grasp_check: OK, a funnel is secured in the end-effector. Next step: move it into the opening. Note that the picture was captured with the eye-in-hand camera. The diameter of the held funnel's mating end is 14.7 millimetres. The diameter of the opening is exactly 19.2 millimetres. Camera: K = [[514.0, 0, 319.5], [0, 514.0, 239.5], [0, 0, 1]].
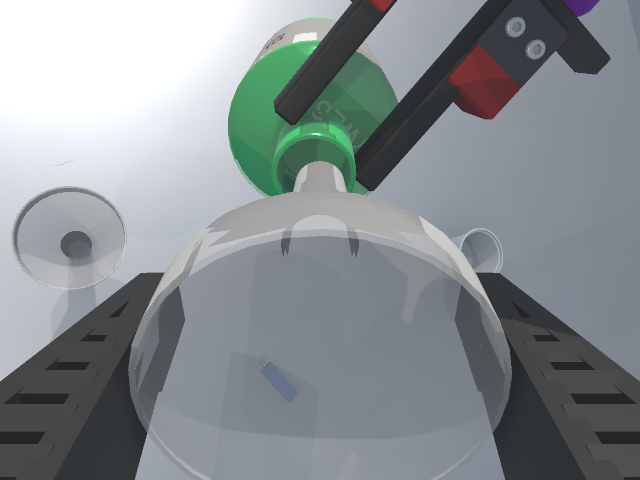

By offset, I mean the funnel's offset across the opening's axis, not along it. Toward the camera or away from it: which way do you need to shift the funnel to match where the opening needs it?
Away
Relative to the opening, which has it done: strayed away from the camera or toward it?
toward
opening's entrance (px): [313, 174]
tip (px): [319, 184]
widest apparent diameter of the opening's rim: 75 px
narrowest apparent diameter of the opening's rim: 70 px
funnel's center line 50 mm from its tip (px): [320, 308]
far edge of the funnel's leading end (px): [319, 206]
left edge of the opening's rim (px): [276, 174]
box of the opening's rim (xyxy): [276, 138, 351, 208]
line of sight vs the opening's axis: 21°
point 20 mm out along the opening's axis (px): [312, 207]
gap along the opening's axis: 9.0 mm
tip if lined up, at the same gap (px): [313, 188]
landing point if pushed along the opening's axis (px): [319, 170]
